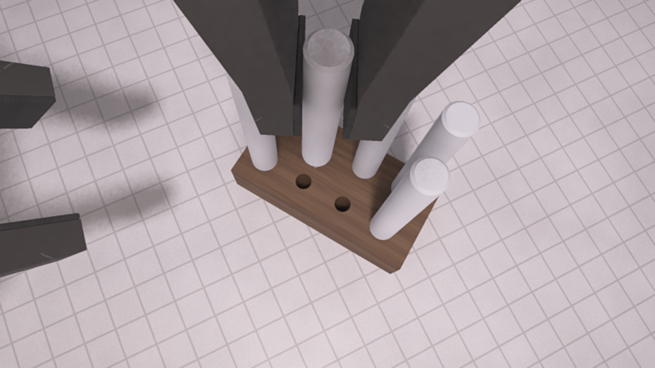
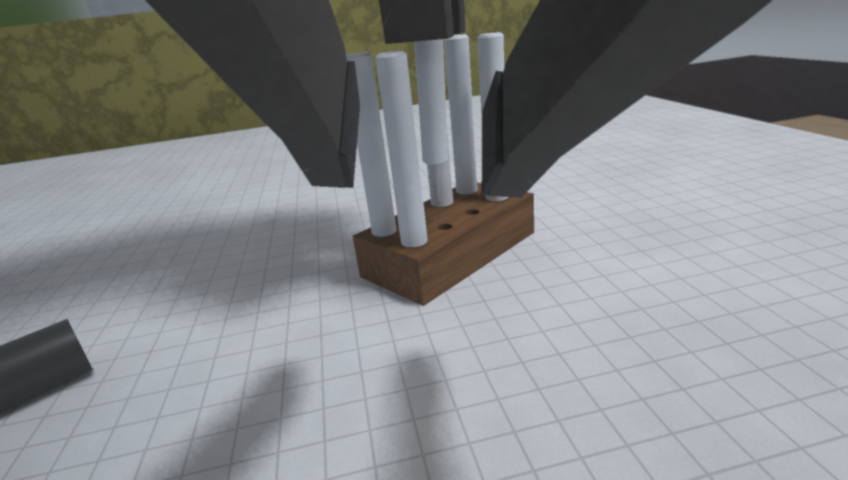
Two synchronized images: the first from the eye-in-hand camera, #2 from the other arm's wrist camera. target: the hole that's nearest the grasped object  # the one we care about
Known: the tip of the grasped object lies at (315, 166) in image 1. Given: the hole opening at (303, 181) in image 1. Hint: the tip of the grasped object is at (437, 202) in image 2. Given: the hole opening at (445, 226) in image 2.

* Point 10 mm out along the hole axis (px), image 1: (303, 174)
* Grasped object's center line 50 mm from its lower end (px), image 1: (320, 123)
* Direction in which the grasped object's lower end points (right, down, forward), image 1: [-0.06, 0.23, 0.97]
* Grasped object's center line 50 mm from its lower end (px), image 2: (431, 89)
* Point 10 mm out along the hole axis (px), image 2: (443, 206)
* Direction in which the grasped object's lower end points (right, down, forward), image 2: [0.06, 0.89, 0.44]
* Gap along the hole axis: 10 mm
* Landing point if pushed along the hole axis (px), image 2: (439, 222)
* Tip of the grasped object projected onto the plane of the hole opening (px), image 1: (314, 173)

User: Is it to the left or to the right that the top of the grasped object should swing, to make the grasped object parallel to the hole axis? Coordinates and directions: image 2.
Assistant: Left

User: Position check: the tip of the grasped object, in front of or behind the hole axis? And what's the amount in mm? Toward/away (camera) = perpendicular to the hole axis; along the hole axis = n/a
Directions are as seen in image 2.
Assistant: Behind, 6 mm

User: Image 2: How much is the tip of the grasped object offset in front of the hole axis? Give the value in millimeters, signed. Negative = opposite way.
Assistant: -6

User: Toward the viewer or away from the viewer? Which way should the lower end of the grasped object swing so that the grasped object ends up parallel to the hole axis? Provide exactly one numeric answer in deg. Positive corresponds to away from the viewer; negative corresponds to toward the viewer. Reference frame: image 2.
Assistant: -1

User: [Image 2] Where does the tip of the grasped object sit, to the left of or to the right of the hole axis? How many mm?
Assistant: Left, 2 mm

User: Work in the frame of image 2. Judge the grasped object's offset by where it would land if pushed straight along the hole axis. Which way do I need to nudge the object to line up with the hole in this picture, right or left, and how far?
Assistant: Right, 2 mm

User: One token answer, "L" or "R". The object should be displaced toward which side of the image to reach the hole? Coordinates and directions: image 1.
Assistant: L

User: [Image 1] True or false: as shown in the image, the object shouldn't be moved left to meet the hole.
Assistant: False

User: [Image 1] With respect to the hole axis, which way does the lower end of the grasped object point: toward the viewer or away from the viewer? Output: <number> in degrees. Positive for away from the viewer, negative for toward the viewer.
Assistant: +2

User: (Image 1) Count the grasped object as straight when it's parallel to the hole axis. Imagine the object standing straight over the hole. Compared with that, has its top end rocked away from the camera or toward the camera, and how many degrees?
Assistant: Toward the camera, 2 degrees.
